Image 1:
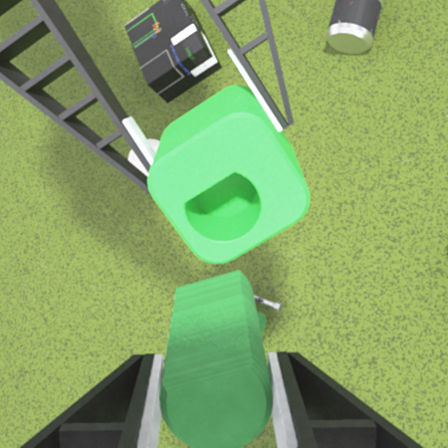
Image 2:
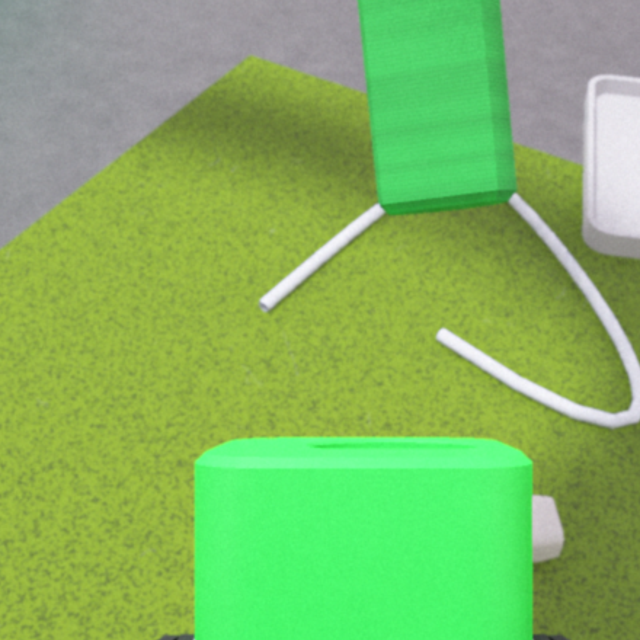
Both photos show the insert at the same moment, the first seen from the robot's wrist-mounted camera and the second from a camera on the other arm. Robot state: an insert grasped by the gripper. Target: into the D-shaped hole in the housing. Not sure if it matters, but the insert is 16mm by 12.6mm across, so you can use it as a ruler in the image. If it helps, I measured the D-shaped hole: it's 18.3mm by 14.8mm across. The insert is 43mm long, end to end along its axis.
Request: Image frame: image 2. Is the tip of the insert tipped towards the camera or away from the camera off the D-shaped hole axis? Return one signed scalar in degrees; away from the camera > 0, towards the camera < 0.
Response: +8
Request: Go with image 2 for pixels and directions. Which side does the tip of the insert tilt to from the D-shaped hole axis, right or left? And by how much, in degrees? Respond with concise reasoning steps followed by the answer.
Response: Tip at (448, 208)
20 mm back along its center line: (431, 30)
If it were straight, that would be at (447, 36)
The difference has a component of 17.2 px left
At about 8.73 px/mm, that's 17.2 / 8.73 = 2.0 mm
Its rear end leans asin(2.0 / 20) = 6° that way, so its tip points right
Final answer: 6° right
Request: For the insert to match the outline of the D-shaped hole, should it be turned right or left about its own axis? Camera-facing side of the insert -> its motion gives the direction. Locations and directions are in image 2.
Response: Right
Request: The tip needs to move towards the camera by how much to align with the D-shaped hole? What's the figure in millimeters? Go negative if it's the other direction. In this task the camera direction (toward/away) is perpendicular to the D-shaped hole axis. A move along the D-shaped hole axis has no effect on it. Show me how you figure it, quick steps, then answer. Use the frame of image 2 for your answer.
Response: Image 2: tip at (448, 208), D-shaped hole at (393, 444)
Image 1: tip at (214, 297), D-shaped hole at (222, 206)
Let g be the gap along the axis, d the offset away from image 2's camera, and s the offset to the right in image 2
s ≈ 6.2 mm
In image 2 it looks 27.3 mm out along the axis: 1.0 g + 0.06 d = 27.3
In image 1 it looks 18.6 mm out along the axis: 0.36 g + 0.81 d + 0.46 s = 18.6
Solving: g = 26.8 mm, d = 7.5 mm
Final answer: +7.5
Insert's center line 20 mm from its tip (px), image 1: (215, 337)
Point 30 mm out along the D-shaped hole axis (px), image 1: (222, 262)
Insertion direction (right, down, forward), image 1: [0.04, -0.32, 0.95]
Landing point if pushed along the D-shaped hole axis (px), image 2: (448, 440)
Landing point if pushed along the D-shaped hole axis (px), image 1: (215, 242)
